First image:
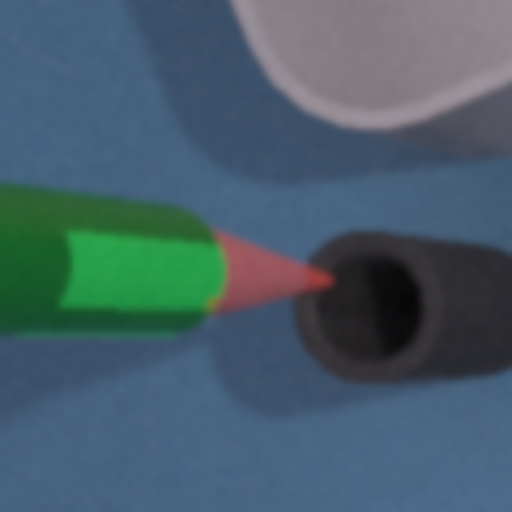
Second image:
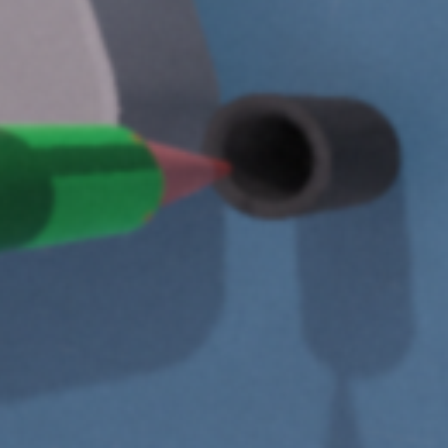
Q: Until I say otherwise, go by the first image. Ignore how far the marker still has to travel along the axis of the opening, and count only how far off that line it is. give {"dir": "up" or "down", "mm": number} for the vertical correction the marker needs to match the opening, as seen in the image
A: {"dir": "down", "mm": 3.5}

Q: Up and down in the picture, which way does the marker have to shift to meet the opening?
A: Down

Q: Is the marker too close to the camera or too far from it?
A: Too far

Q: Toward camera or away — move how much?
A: 2.6 mm toward the camera.
